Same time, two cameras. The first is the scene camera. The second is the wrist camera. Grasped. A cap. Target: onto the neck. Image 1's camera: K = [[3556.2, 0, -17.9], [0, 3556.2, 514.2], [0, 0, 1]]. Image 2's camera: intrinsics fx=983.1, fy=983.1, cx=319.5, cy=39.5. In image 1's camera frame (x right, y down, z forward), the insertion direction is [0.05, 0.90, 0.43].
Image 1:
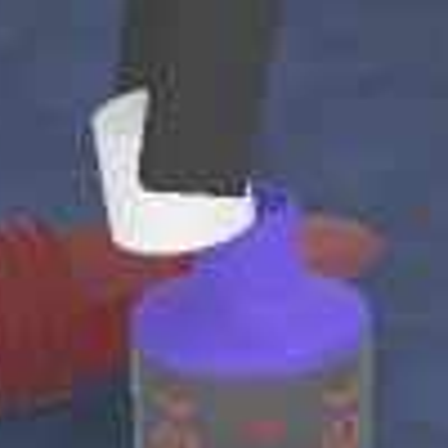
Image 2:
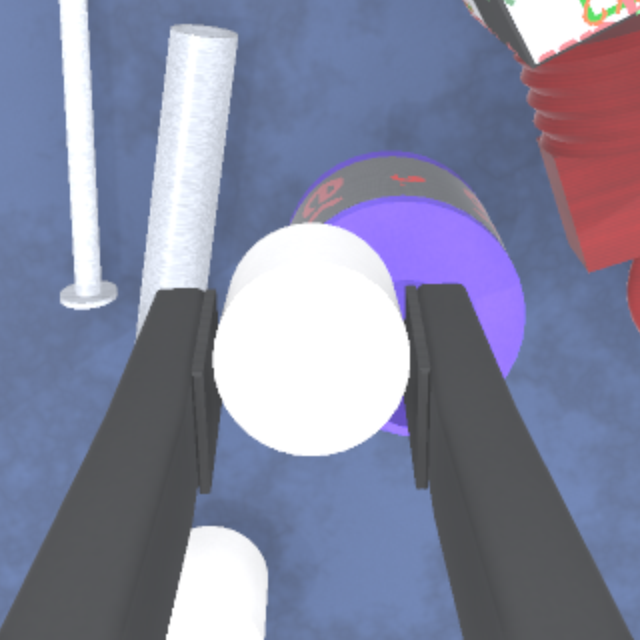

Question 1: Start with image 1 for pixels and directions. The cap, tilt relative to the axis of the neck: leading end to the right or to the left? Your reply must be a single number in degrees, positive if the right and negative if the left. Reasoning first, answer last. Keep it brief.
Leading end at (183, 225)
10 mm back along its center line: (173, 165)
If it were straight, that would be at (181, 164)
The difference has a component of 7.7 px to the left
At about 6.47 px/mm, that's 7.7 / 6.47 = 1.2 mm
Its back end leans asin(1.2 / 10) = 7° that way, so its leading end points to the right
Final answer: 7
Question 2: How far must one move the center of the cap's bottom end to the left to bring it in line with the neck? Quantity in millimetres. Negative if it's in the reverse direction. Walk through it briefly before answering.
Leading end at (183, 225), neck at (247, 201)
Gap along the axis ≈ 2.3 mm
Pushed straight on, it lands at (183, 239)
Its miss has a component of 64.3 px to the left
Scale that way ≈ 6.34 px/mm
Offset = 64.3 / 6.34 = 10.1 mm
Final answer: -10.1
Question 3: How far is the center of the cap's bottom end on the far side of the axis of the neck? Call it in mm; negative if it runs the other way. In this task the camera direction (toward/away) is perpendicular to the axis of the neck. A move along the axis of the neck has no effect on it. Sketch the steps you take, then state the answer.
Image 1: leading end at (183, 225), neck at (247, 201)
Image 2: leading end at (311, 305), neck at (415, 381)
Let g be the gap along the axis, d the offset away from image 1's camera, and s the offset to the right in image 1
s ≈ -10.2 mm
In image 1 it looks -3.4 mm out along the axis: 0.94 g + 0.35 d = -3.4
In image 2 it looks -11.6 mm across the axis (right is positive): 0.94 d - 0.33 s = -11.6
Solving: g = 2.3 mm, d = -15.9 mm
Final answer: -15.9
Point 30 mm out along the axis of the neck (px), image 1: (243, 21)
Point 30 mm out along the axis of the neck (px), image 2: (444, 522)
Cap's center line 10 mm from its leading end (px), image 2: (311, 331)
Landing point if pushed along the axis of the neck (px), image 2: (311, 298)
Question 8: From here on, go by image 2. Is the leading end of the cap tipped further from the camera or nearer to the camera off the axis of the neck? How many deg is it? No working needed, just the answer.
7° further
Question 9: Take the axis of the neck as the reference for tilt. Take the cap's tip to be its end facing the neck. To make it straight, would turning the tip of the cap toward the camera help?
Yes
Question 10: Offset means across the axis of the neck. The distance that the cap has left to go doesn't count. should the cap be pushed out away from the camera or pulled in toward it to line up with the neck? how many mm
pushed out away from the camera, 13.7 mm
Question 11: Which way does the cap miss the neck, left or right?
left
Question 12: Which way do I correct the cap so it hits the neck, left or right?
right
